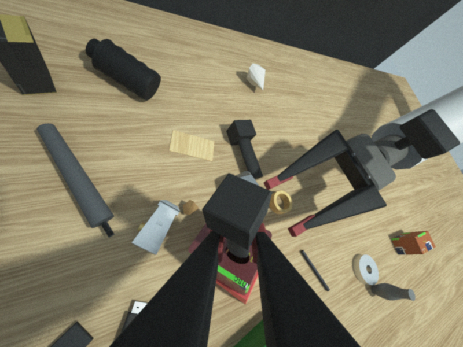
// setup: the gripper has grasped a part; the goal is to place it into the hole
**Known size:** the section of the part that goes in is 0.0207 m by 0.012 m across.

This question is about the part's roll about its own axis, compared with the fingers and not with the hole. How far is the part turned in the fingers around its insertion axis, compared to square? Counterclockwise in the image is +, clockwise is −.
-28°

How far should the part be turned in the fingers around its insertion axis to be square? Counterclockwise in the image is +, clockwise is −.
28°

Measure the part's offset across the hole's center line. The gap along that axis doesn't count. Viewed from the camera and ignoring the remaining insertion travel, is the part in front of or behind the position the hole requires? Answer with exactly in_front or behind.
behind

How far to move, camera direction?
2.1 mm toward the camera.
